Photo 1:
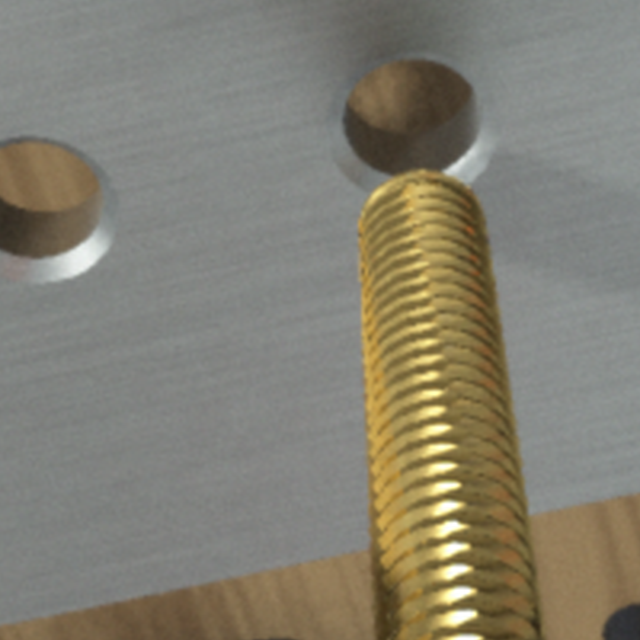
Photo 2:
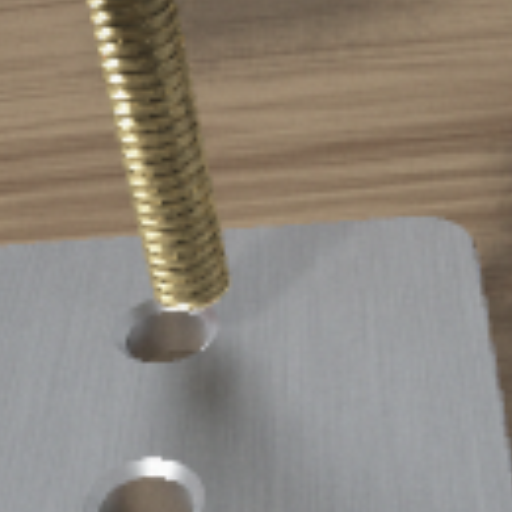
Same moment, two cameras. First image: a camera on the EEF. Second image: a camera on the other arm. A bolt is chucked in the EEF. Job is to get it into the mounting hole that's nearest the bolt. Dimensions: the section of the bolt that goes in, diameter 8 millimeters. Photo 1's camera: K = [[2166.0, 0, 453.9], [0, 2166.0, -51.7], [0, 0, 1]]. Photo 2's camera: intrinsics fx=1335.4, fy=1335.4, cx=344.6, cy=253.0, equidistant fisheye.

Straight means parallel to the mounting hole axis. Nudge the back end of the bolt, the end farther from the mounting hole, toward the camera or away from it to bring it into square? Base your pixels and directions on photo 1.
Away from it
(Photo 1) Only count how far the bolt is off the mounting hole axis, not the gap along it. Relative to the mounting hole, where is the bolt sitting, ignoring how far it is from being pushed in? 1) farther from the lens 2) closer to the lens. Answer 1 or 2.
1
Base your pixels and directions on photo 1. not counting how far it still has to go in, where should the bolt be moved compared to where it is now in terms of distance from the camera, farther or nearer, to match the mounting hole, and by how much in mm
nearer, 3.6 mm
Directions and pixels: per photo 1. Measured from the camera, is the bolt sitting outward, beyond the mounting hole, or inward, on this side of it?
Outward
